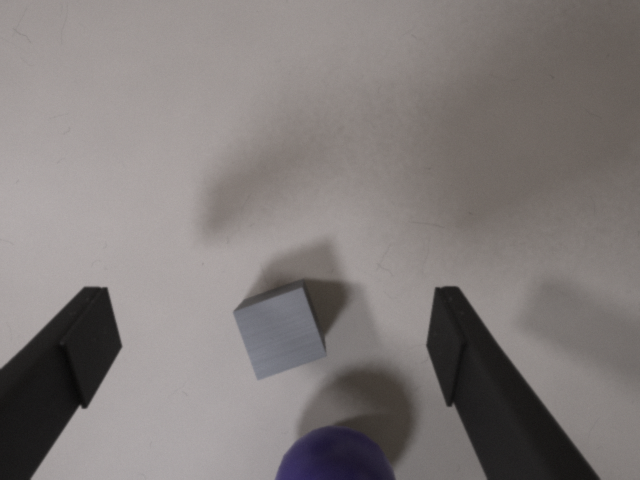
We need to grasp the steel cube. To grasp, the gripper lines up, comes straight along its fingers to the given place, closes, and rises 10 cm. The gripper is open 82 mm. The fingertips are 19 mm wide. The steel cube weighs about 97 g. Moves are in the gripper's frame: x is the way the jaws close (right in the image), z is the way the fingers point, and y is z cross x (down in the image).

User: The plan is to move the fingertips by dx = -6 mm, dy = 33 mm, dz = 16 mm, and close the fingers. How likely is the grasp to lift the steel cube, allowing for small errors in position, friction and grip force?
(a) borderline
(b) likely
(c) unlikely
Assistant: a
